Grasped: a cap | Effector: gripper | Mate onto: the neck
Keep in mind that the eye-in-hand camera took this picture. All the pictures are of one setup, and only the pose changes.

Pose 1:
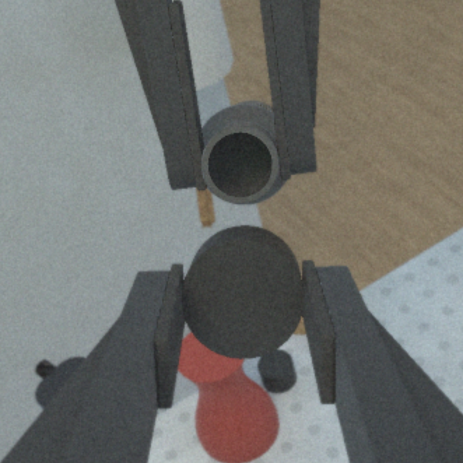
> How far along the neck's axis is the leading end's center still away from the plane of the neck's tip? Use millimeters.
Can't tell exactly from nearly end-on: probably 3 to 19 mm. A side view would help.

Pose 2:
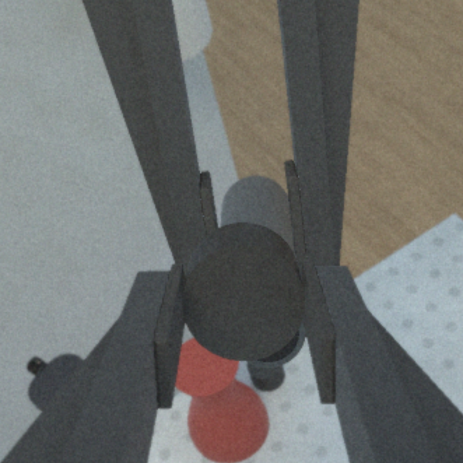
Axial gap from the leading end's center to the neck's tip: 10.0 mm

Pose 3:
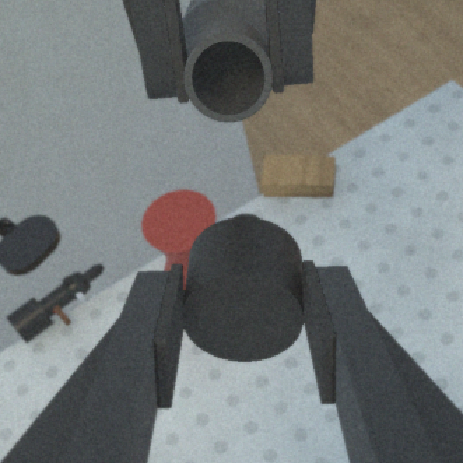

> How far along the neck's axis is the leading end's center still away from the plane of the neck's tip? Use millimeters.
Can't tell exactly from nearly end-on: probably 0 to 10 mm. A side view would help.

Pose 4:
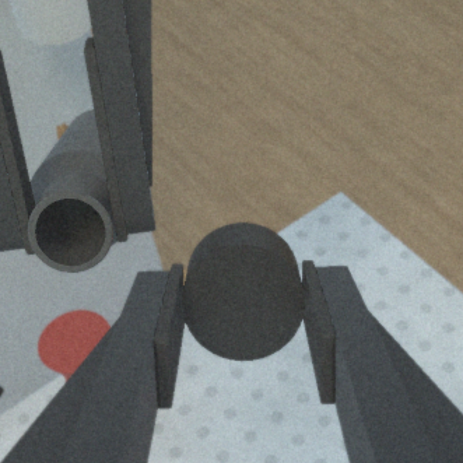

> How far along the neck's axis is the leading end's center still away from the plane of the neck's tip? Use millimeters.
Can't tell exactly from nearly end-on: probably 0 to 9 mm. A side view would help.

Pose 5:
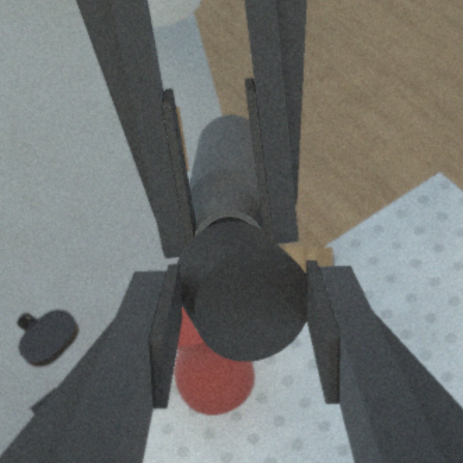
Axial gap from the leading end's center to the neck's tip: 22.3 mm

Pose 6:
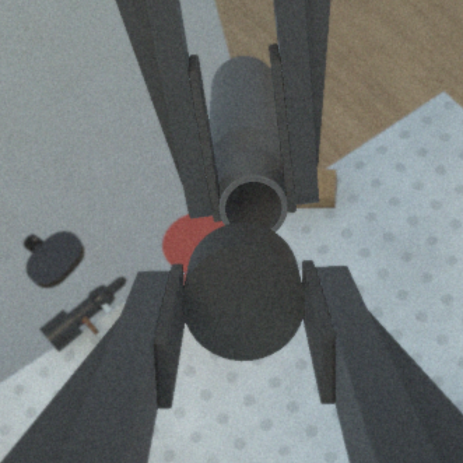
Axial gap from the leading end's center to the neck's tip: 30.7 mm
